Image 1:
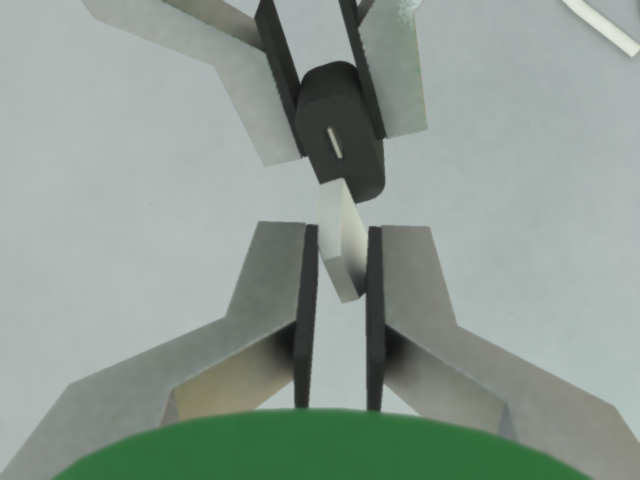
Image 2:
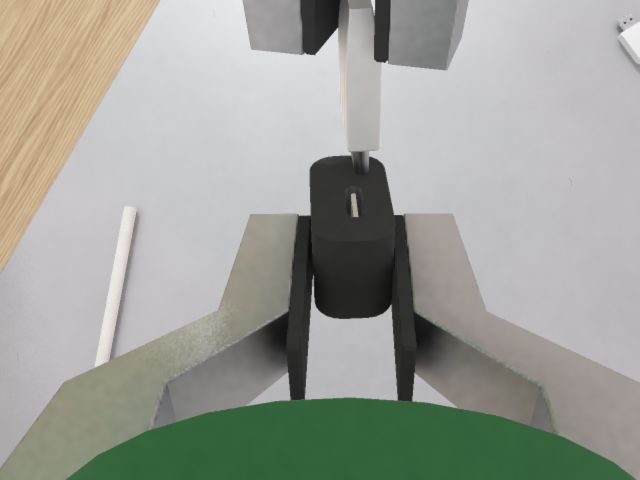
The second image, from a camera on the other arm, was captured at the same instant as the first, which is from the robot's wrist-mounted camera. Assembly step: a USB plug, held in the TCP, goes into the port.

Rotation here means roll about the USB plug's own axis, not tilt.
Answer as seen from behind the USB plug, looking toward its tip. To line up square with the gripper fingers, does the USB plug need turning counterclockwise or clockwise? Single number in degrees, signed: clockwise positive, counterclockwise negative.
22
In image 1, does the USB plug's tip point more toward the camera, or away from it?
away
